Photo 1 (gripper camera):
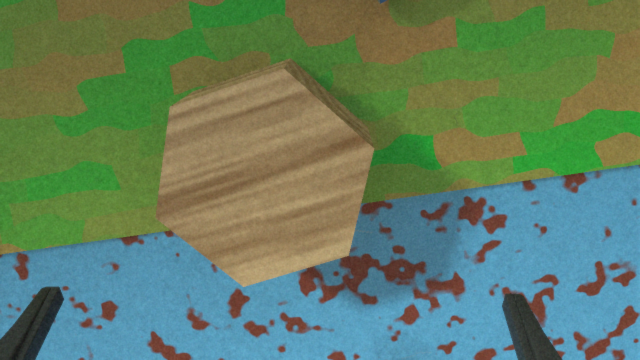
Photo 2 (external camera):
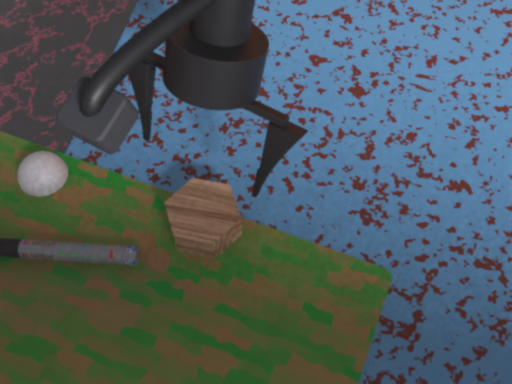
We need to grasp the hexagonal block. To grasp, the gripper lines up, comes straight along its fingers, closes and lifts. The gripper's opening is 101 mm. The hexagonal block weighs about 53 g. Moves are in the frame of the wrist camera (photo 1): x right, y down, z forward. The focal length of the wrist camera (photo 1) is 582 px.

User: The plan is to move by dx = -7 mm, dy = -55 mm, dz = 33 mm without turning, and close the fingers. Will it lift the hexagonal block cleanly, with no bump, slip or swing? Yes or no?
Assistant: No

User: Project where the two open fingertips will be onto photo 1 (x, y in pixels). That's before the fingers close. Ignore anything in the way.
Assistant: [89, 76] and [443, 80]

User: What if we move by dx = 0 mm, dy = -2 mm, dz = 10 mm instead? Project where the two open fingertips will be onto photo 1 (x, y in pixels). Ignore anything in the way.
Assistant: [80, 275] and [490, 281]

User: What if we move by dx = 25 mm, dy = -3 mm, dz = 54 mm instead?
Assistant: [215, 251] and [529, 255]

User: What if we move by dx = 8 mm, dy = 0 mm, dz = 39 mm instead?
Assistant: [146, 266] and [487, 272]

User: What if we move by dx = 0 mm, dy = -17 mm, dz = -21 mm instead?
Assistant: [14, 226] and [537, 233]

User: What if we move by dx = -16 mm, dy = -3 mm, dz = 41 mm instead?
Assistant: [68, 256] and [405, 261]

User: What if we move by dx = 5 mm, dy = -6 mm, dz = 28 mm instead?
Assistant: [126, 250] and [490, 255]
